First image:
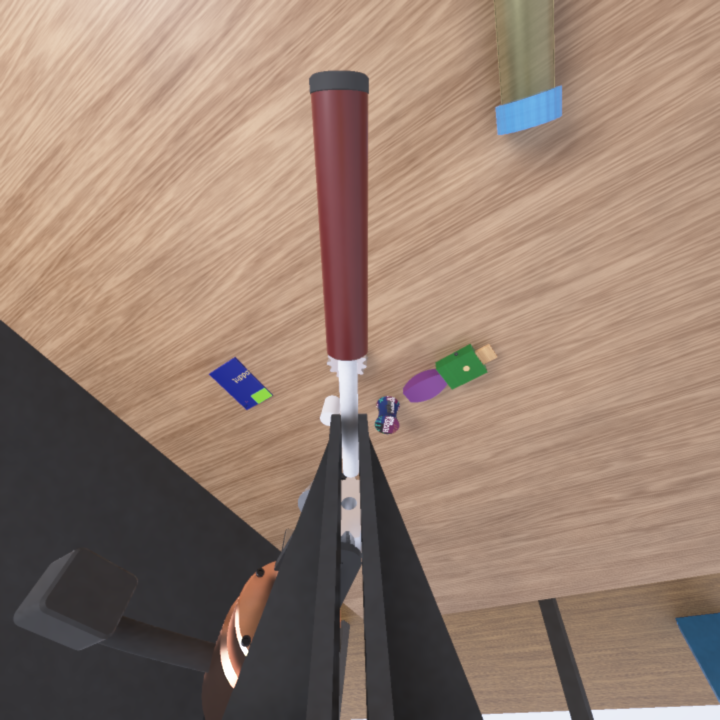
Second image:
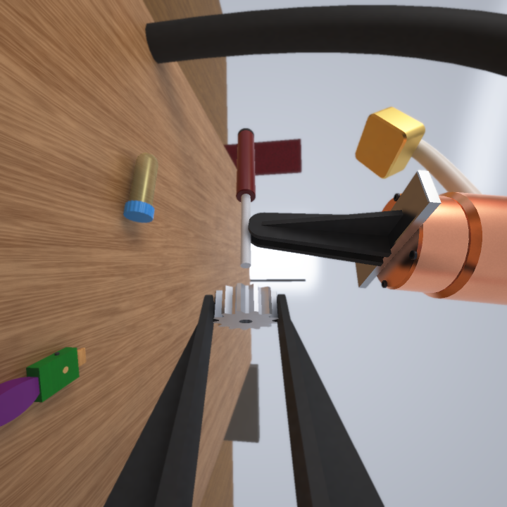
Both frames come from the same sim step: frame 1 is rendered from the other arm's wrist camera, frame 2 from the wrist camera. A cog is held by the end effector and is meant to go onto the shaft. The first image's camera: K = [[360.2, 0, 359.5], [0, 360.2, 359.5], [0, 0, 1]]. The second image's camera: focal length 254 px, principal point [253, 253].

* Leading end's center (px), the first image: [349, 503]
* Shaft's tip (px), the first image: [351, 471]
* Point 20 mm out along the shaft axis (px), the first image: [352, 504]
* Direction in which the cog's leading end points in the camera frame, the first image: [-0.05, -0.87, -0.49]
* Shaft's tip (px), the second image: [245, 265]
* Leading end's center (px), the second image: [245, 295]
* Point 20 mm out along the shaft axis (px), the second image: [245, 297]
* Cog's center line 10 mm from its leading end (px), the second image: [245, 314]
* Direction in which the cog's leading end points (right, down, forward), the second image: [-0.02, -0.86, 0.51]
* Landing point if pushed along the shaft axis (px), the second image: [245, 264]
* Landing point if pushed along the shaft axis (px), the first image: [348, 471]
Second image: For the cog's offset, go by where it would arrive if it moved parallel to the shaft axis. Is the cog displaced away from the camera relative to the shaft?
No
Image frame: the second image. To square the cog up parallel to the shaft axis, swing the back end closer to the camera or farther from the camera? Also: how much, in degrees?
Closer, 2°
